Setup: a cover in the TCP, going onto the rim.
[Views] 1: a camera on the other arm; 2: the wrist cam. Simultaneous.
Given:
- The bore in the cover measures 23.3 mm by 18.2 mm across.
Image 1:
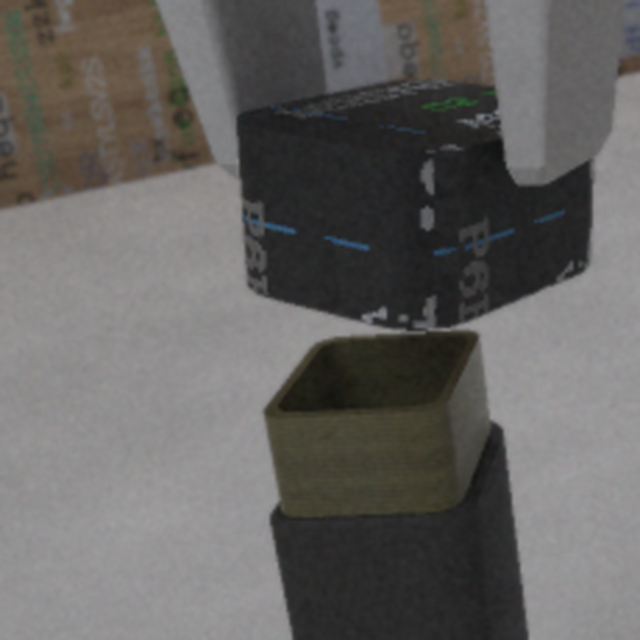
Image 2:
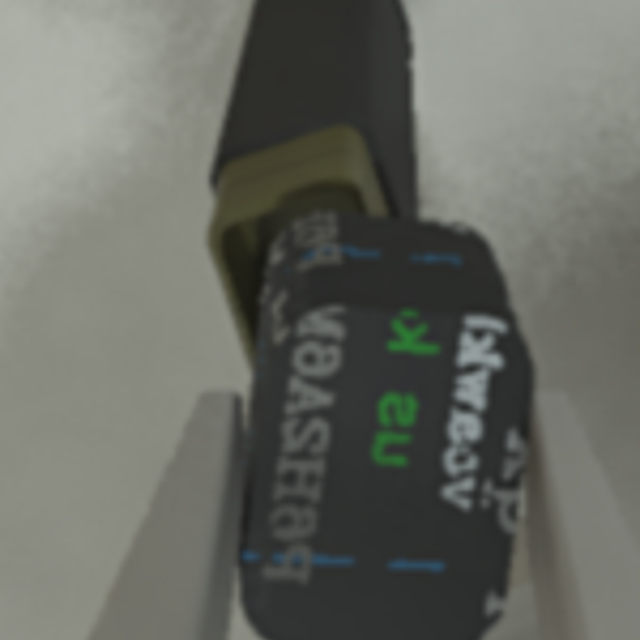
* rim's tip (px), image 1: (376, 371)
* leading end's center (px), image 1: (423, 274)
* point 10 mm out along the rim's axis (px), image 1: (361, 270)
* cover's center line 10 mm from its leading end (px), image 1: (422, 165)
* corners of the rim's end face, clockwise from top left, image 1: (318, 337), (483, 328), (444, 410), (255, 419)
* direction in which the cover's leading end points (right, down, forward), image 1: [-0.03, 0.91, 0.42]
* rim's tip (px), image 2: (310, 295)
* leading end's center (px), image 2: (372, 362)
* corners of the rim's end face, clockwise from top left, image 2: (199, 221), (353, 169), (421, 368), (267, 421)
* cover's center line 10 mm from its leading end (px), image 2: (383, 440)
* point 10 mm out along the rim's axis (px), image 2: (304, 365)
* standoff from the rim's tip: 9.8 mm
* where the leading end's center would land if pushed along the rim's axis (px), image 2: (373, 293)
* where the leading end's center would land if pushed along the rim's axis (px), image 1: (437, 375)
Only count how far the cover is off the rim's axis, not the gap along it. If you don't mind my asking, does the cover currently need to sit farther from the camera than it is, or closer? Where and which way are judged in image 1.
farther
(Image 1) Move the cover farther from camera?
Yes
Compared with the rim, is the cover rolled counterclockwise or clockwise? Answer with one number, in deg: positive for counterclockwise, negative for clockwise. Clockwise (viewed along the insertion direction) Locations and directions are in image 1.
-27
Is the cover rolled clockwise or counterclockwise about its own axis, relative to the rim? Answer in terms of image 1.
clockwise
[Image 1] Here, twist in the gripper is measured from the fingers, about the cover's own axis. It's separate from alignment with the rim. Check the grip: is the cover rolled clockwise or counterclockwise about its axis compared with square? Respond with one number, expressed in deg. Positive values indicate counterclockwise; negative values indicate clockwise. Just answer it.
-8
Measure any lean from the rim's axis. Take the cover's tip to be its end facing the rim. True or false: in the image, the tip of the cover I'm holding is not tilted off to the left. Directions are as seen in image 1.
False
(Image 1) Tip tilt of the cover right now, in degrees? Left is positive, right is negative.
+7°
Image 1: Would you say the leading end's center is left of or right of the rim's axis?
right
